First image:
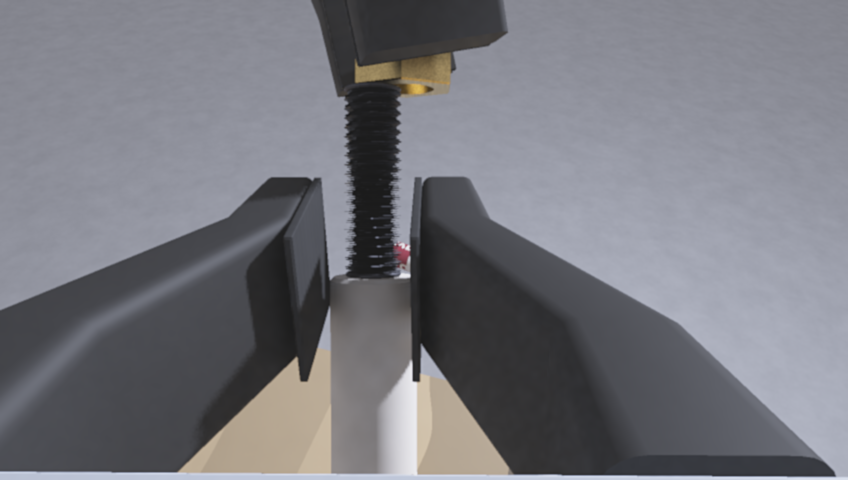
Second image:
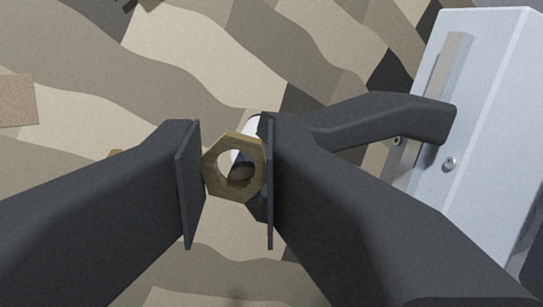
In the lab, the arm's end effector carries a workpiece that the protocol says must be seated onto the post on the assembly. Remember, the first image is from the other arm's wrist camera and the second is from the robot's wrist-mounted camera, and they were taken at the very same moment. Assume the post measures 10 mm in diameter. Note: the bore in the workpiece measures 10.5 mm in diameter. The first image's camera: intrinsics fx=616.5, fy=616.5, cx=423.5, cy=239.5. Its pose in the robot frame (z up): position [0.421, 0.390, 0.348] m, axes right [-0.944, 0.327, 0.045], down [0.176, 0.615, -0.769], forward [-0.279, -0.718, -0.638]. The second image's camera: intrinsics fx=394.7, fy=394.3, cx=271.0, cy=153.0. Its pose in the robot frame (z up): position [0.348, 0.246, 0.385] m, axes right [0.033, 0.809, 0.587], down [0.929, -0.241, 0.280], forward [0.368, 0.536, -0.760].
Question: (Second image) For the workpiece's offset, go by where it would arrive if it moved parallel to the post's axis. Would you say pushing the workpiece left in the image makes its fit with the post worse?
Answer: Yes

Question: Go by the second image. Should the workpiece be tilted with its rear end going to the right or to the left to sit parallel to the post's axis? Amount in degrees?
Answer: left, 1 degree

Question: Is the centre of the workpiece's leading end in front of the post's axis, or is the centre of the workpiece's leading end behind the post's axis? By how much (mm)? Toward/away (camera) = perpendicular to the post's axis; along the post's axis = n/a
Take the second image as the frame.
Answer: in front, 5.0 mm

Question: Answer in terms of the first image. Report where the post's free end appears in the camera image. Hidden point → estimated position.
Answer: (372, 87)

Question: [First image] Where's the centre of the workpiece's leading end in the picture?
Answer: (404, 89)

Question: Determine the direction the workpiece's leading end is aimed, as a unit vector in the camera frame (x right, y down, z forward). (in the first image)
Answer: [0.00, 1.00, 0.06]

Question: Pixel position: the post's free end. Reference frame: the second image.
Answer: (243, 183)

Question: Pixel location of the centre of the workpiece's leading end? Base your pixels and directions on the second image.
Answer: (236, 162)

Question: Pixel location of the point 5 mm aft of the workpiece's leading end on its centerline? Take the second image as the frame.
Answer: (235, 166)

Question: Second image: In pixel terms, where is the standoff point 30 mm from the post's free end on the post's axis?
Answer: (231, 225)

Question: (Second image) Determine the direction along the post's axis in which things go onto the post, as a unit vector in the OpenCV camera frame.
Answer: [0.01, -0.21, 0.98]

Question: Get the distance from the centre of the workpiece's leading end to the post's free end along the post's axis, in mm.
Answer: 0.3 mm

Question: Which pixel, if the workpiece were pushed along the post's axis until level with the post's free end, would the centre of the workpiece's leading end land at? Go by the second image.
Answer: (237, 161)

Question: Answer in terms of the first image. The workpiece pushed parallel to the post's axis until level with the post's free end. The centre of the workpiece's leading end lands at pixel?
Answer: (404, 91)

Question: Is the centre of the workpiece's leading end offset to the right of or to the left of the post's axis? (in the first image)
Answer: right
